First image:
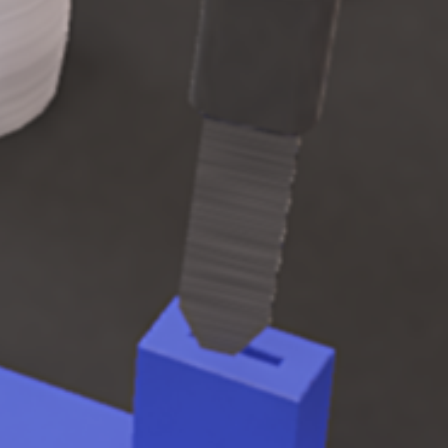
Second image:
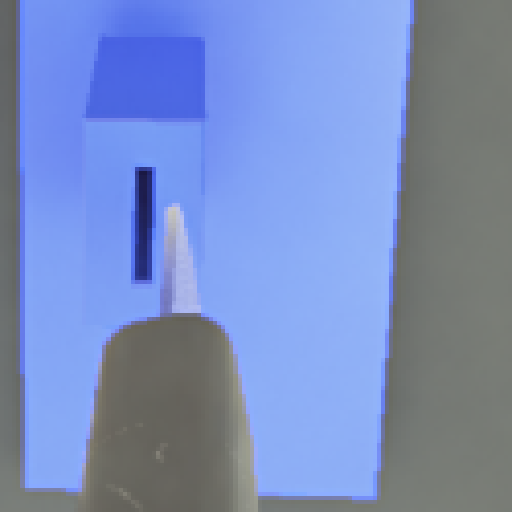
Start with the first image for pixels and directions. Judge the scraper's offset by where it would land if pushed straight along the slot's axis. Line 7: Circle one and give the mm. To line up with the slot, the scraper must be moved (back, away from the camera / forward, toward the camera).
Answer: Back, away from the camera, 4.8 mm

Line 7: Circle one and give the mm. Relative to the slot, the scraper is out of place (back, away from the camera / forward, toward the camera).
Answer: Forward, toward the camera, 4.8 mm

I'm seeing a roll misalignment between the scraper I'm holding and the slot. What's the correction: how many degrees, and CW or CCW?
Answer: 12° CW

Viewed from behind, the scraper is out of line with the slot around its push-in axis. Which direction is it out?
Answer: Counterclockwise

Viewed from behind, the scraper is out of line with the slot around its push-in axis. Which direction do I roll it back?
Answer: Clockwise

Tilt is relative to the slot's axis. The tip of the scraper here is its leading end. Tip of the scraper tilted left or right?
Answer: Left

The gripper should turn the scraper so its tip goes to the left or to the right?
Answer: So the tip goes to the right.

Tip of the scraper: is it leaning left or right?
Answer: Left.

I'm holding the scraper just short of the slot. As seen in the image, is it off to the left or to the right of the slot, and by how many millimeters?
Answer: To the left, 3.1 mm
